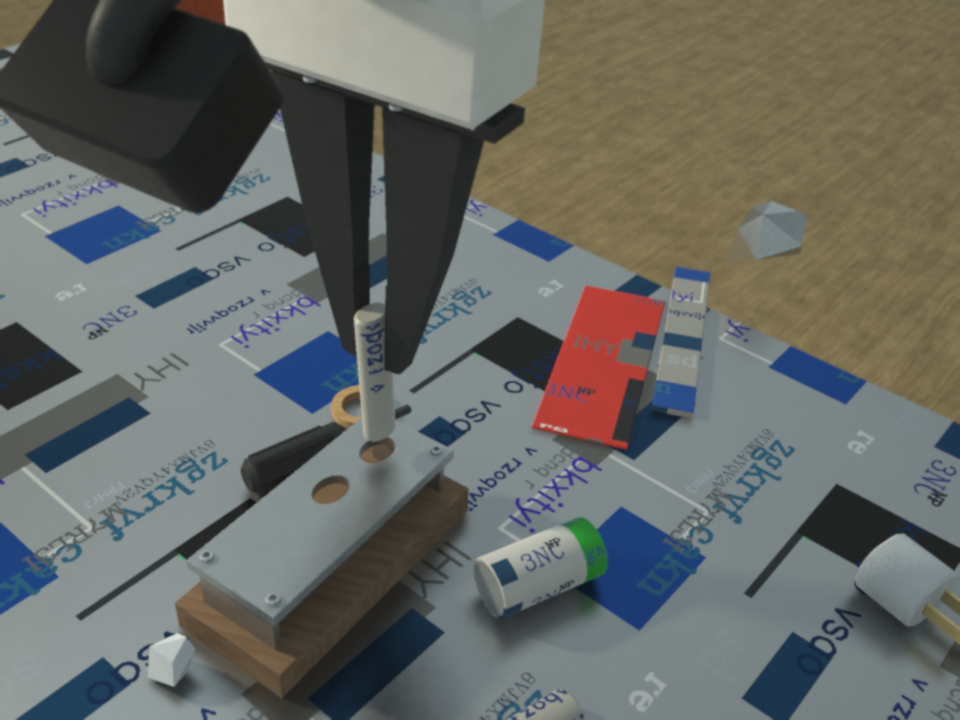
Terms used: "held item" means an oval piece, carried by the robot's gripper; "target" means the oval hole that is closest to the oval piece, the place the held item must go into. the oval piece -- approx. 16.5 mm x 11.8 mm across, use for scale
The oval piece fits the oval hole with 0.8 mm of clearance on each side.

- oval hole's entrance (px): x=377, y=449
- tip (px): x=379, y=430
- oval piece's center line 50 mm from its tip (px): x=373, y=335
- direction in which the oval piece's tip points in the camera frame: [0.00, 0.79, 0.61]
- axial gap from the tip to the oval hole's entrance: 11 mm
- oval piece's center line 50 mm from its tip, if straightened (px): x=378, y=335
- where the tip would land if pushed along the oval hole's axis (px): x=380, y=450

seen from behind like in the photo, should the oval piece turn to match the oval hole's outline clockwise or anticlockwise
clockwise

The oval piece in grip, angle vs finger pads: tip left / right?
right

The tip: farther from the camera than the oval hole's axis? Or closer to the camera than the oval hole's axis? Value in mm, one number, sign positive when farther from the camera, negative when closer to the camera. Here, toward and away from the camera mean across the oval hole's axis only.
-1

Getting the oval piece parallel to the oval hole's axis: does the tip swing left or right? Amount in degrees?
left, 2.3 degrees
